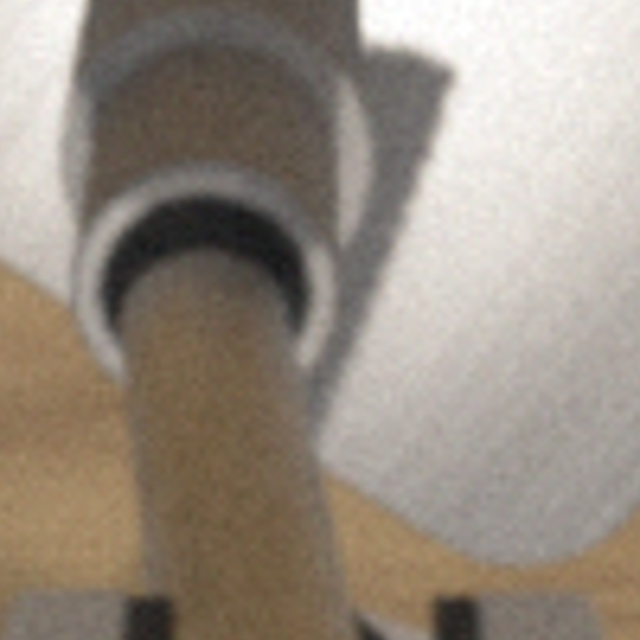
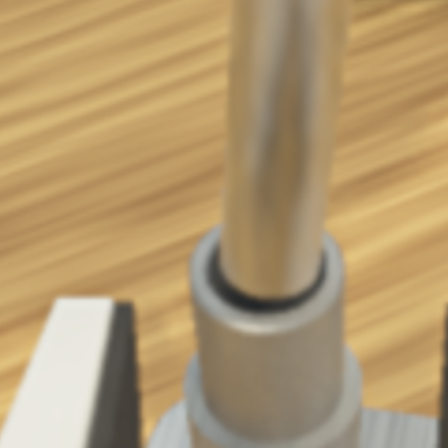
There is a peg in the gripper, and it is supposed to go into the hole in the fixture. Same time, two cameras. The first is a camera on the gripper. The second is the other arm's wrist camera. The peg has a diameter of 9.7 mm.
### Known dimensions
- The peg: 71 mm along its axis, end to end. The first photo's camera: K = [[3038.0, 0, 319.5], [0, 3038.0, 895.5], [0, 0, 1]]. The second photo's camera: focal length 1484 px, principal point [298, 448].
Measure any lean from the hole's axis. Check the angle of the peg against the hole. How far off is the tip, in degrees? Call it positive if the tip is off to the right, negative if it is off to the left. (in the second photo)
-5°
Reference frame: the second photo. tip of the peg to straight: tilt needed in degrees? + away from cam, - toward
+2°
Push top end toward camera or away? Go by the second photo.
toward
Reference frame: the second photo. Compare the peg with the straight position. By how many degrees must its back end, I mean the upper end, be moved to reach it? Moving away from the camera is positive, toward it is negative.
-2°
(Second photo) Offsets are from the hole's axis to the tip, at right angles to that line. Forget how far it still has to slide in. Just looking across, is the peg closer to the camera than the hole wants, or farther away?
closer
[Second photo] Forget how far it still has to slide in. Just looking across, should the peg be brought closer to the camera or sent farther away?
farther away
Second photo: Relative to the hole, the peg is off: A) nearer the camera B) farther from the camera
A
